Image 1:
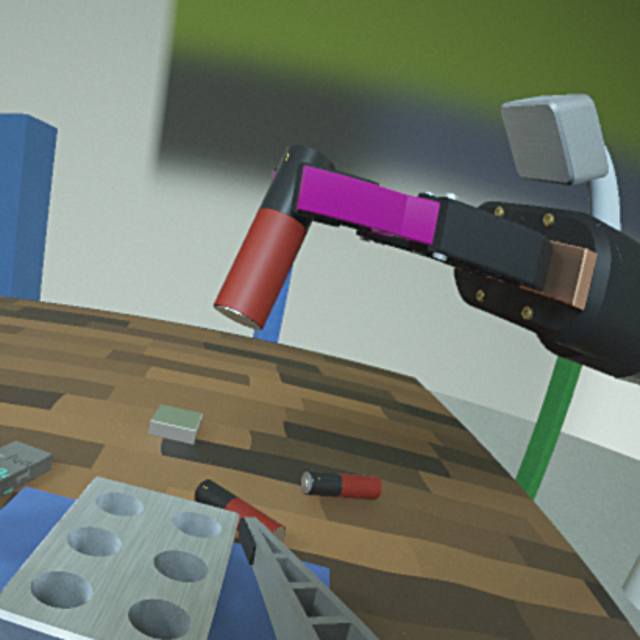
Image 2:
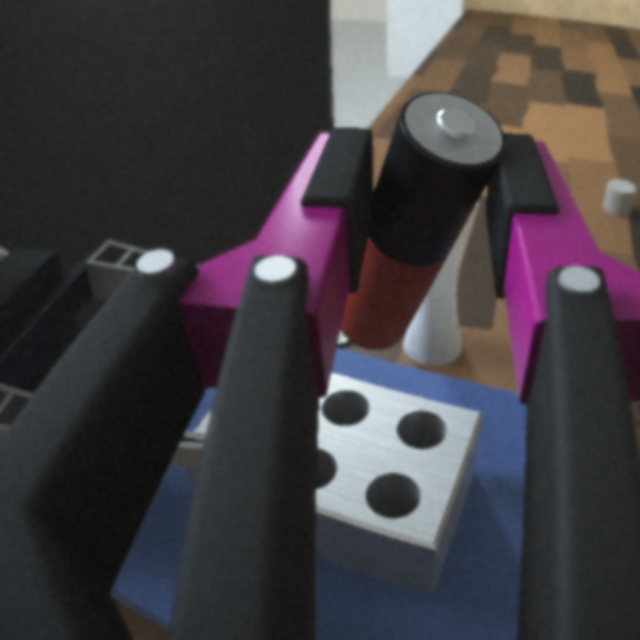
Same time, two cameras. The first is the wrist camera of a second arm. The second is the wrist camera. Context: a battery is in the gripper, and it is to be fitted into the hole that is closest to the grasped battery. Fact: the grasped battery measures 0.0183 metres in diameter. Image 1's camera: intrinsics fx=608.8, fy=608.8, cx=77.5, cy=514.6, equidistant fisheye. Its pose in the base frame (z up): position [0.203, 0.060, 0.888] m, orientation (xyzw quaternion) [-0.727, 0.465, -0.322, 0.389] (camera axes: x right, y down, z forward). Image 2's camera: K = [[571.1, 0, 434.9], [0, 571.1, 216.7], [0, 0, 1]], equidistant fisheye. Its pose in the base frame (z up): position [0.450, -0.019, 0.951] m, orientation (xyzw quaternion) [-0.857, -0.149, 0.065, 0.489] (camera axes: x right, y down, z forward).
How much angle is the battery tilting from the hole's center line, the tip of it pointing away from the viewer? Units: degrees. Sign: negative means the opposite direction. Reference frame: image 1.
-20
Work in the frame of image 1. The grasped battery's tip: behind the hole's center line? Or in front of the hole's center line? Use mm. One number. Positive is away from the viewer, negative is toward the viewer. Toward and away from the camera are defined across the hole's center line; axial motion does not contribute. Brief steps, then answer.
Image 1: tip at [237, 318], hole at [197, 524]
Image 2: tip at [371, 317], hole at [393, 495]
Let g be the gap along the axis, d the offset away from image 1's camera, and s the offset to the right in image 1
s ≈ -1.0 mm
In image 1 it looks 68.9 mm out along the axis: 0.88 g + 0.47 d = 68.9
In image 2 it looks -3.9 mm across the axis (right is positive): 0.95 d - 0.31 s = -3.9
Solving: g = 80.7 mm, d = -4.4 mm
So: -4.4
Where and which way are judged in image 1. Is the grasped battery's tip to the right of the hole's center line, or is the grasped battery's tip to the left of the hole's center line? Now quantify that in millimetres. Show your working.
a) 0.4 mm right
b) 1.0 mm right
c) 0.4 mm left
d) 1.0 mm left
Tip at [237, 318], hole at [197, 524]
Gap along the axis ≈ 80.6 mm
Pushed straight in, it lands at [193, 529]
Its miss has a component of 2.7 px to the left
Scale that way ≈ 2.61 px/mm
Offset = 2.7 / 2.61 = 1.0 mm
So: d
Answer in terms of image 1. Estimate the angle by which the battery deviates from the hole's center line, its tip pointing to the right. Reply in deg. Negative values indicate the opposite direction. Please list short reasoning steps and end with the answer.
Tip at [237, 318]
50 mm back along its center line: [295, 193]
If it were straight, that would be at [262, 169]
The difference has a component of 37.9 px to the right
At about 3.06 px/mm, that's 37.9 / 3.06 = 12.4 mm
Its top leans asin(12.4 / 50) = 14° that way, so its tip points to the left
So: -14
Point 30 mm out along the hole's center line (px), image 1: [213, 453]
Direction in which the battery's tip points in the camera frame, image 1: [-0.42, 0.88, 0.22]
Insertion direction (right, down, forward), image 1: [-0.11, 0.87, 0.49]
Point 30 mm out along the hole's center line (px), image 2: [391, 445]
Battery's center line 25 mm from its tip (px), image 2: [395, 262]
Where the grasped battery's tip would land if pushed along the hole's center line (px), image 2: [381, 489]
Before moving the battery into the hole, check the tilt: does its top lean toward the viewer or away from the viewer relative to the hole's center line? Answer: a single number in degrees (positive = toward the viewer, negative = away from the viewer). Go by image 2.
20
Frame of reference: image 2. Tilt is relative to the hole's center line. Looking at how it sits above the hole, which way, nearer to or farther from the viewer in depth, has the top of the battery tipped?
Toward the viewer
